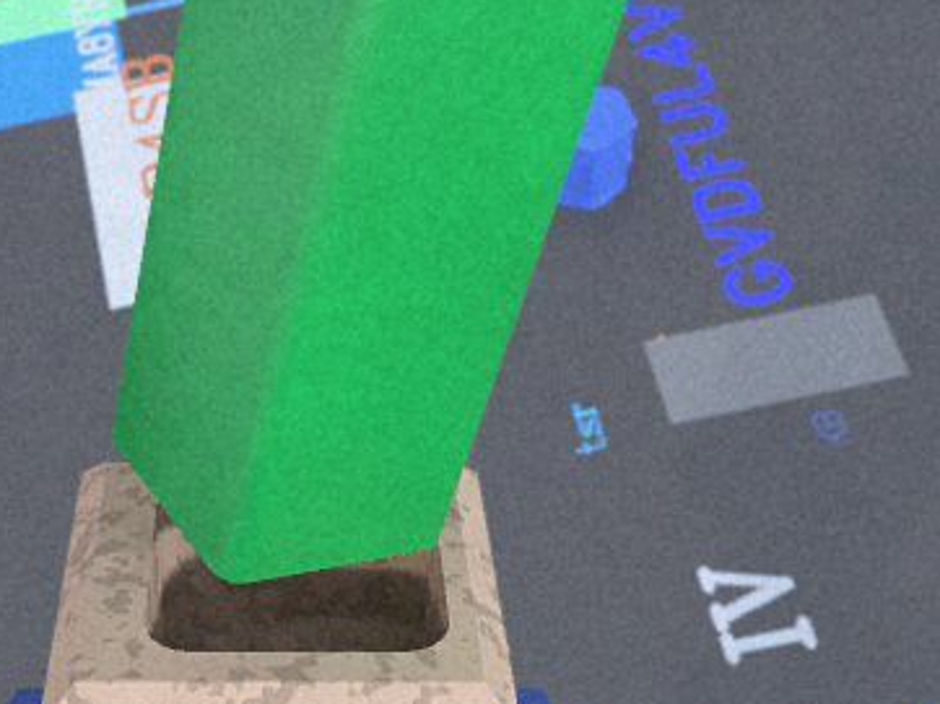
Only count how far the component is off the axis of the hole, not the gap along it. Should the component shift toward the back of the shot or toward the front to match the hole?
Toward the front

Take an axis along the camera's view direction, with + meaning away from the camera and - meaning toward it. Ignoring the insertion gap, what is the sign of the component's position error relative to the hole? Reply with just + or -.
+

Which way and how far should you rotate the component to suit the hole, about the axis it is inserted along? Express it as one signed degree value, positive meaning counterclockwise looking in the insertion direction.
-30°

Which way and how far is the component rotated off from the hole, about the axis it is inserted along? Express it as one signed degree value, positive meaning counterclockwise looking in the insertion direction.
+30°

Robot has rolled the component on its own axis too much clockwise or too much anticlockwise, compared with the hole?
anticlockwise

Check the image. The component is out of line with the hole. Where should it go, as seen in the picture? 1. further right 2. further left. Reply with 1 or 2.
1

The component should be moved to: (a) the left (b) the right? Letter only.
b

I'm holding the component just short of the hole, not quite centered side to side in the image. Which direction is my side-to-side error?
Leftward.

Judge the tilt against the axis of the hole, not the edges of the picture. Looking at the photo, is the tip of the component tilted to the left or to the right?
To the left.

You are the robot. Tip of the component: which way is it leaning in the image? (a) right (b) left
b

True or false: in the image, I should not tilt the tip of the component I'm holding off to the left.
True
